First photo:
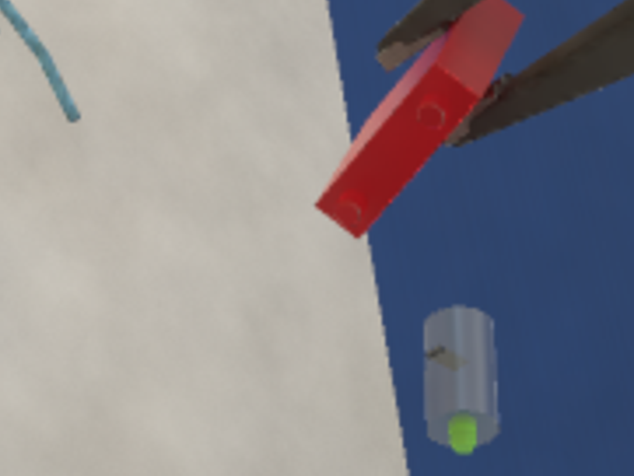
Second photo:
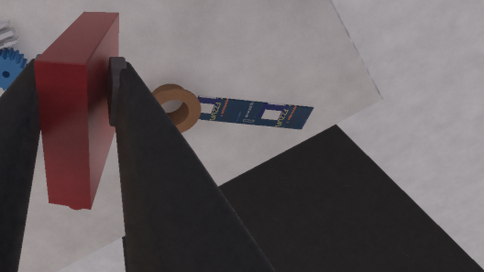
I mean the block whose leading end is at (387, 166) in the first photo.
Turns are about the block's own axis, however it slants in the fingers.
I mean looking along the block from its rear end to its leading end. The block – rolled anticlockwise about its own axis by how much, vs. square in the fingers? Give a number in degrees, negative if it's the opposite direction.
-14
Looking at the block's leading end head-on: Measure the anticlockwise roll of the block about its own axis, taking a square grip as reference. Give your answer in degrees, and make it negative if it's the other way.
14
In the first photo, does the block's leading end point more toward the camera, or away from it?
toward
